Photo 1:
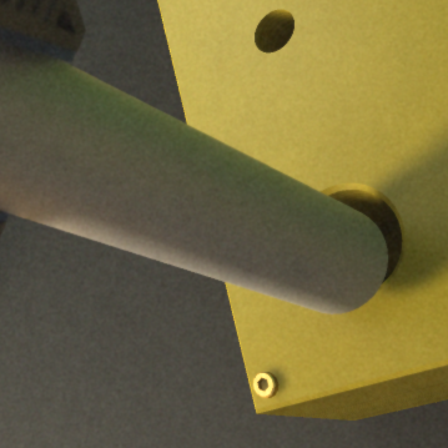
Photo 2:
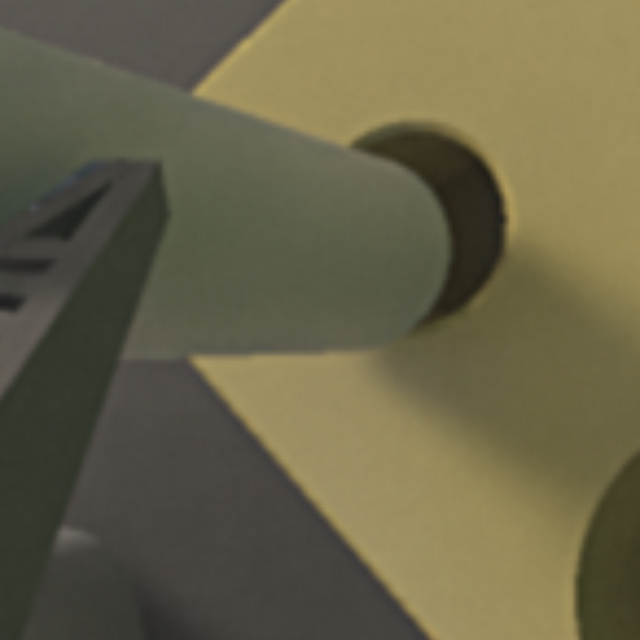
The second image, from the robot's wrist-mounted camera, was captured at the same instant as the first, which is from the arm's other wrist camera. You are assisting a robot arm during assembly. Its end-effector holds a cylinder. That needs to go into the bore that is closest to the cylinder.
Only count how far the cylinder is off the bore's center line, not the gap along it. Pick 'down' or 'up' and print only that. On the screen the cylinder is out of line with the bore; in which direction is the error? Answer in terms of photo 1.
down
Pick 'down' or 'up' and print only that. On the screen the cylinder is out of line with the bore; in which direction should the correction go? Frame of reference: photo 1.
up
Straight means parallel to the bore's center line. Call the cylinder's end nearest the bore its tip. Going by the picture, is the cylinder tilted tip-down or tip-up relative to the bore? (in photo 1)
tip-down
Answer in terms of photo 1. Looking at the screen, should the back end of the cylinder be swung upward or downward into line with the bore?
downward
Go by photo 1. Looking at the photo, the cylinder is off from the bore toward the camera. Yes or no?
Yes
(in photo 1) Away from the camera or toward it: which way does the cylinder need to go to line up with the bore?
away
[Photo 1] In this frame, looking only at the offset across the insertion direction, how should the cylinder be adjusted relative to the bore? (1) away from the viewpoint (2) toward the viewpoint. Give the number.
1
